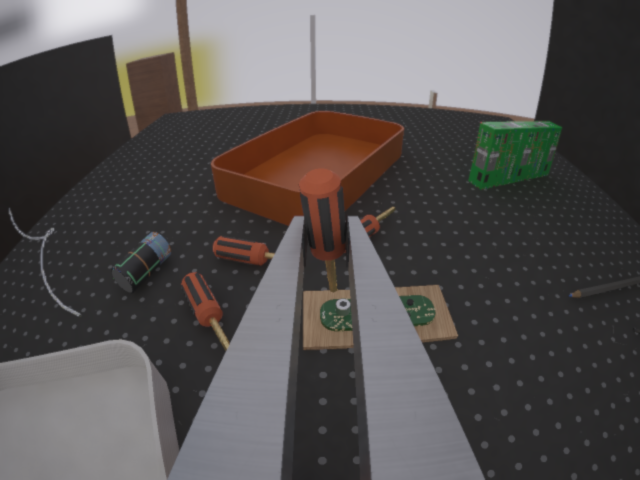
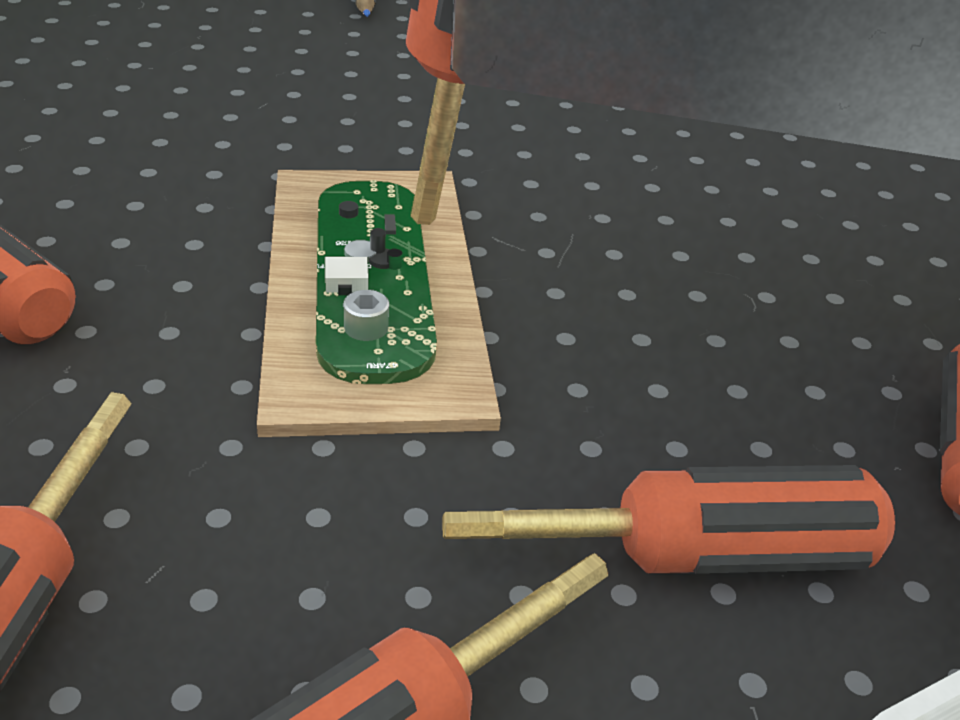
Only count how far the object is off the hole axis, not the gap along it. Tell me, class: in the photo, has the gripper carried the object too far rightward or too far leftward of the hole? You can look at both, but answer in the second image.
It has carried it too far rightward.

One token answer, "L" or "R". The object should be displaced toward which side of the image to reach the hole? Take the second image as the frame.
L

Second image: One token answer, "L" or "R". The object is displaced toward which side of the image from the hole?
R

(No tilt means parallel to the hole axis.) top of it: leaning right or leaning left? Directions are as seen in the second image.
right

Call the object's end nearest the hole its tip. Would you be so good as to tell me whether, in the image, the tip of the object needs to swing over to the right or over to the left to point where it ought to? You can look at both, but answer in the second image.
It needs to swing 7° over to the right.

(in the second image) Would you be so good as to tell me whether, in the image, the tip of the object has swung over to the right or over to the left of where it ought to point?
It has swung 7° over to the left.

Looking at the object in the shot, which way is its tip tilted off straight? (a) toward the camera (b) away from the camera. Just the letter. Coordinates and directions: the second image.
b

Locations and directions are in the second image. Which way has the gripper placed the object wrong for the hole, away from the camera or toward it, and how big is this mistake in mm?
Toward the camera, 7 mm.

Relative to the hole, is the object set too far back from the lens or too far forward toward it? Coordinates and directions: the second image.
Too far forward toward the lens, 7 mm.

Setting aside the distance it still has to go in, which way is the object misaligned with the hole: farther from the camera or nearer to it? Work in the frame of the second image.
Nearer
